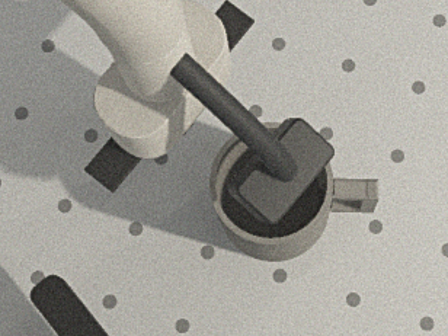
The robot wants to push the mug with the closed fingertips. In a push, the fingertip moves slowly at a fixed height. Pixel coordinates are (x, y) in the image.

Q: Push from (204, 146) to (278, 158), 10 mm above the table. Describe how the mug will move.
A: It slides, and turns clockwise by about 20° (seen from above).
